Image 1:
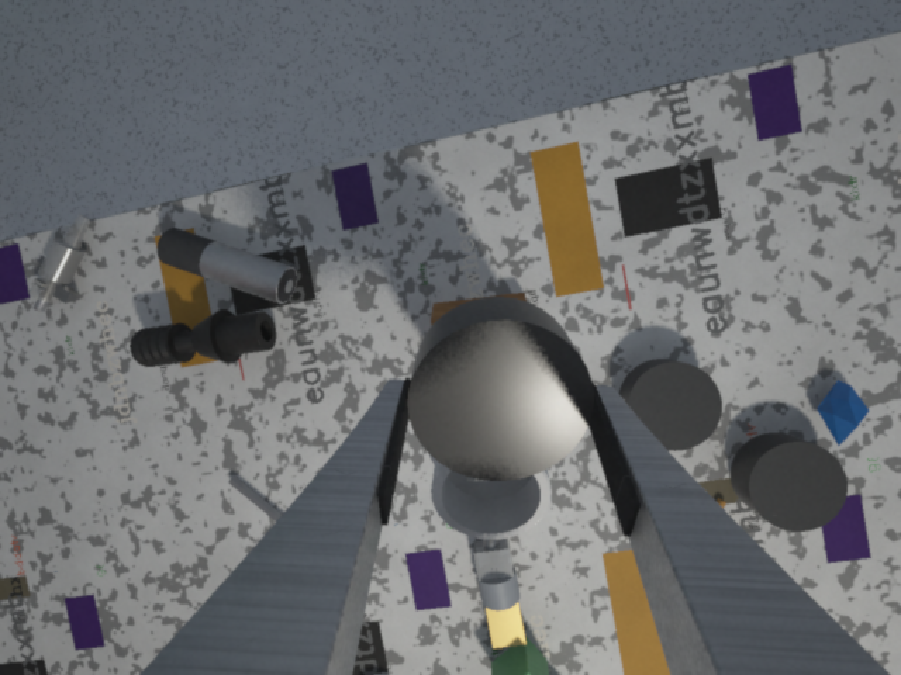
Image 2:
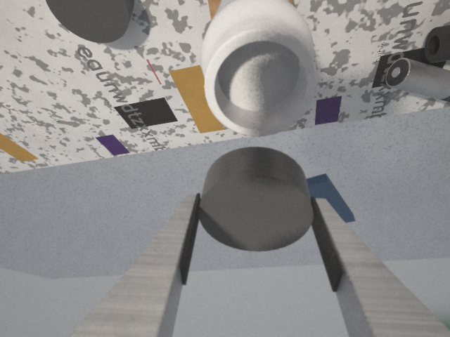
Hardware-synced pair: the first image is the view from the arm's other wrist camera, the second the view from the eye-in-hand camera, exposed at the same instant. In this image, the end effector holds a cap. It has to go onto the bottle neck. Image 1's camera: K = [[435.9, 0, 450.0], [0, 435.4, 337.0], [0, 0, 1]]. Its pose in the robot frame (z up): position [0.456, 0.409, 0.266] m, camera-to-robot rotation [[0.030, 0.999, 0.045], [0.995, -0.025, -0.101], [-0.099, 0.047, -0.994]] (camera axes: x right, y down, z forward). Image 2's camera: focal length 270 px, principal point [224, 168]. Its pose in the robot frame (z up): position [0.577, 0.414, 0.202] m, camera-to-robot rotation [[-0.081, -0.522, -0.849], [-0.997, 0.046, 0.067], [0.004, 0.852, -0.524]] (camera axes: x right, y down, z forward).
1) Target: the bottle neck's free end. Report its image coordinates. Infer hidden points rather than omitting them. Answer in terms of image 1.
[490, 496]
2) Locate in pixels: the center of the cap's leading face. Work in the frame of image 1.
[494, 373]
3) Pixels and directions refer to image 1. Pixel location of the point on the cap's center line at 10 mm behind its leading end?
[497, 391]
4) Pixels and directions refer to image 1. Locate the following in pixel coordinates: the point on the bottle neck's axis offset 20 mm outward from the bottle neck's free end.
[493, 549]
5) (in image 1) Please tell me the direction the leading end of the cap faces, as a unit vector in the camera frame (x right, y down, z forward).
[0.02, -0.38, 0.92]
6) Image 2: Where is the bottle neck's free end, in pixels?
[259, 90]
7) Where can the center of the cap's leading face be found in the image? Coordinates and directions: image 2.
[254, 187]
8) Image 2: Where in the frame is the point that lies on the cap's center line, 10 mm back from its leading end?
[254, 204]
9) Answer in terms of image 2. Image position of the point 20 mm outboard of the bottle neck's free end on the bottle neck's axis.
[263, 118]
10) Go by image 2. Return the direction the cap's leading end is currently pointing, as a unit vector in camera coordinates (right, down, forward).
[0.09, -0.63, 0.77]
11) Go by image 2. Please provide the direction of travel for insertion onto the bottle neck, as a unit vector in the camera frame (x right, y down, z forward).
[0.05, -0.63, 0.78]
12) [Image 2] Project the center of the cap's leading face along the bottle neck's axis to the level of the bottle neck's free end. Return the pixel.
[254, 185]
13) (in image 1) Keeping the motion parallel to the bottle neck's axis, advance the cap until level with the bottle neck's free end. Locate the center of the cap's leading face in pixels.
[494, 371]
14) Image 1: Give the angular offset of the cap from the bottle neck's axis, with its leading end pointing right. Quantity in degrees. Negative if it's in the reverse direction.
-2
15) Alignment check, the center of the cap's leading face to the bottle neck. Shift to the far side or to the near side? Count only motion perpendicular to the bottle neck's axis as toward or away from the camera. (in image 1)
far side
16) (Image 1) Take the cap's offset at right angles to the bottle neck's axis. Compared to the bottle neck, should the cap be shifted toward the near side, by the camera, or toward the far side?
Toward the far side, 43.7 mm.
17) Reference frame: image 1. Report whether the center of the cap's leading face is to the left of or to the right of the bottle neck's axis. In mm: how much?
3.2 mm right
